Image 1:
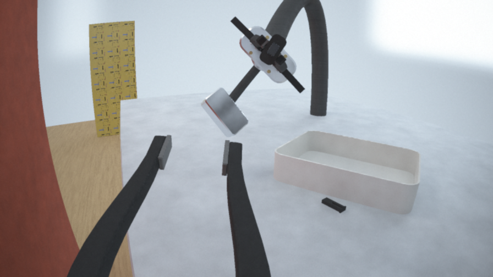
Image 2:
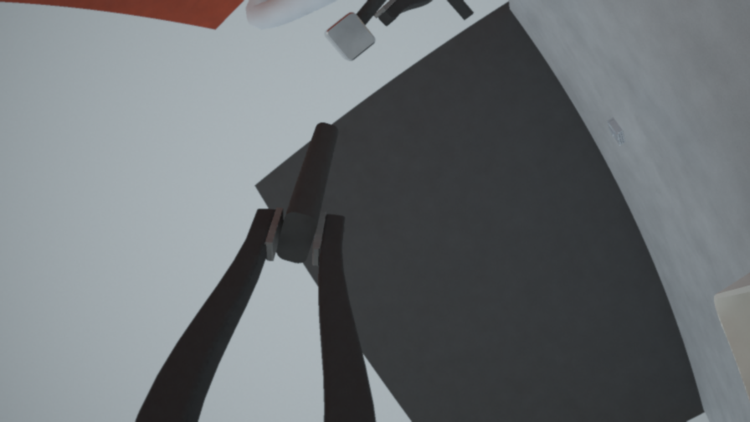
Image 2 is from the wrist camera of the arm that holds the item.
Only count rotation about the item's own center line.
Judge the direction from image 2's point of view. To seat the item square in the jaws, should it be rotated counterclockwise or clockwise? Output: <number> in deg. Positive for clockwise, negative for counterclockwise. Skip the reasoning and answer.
-13
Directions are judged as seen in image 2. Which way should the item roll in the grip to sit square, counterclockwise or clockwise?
Counterclockwise
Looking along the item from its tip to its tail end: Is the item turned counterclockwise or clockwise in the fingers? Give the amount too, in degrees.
13 degrees counterclockwise
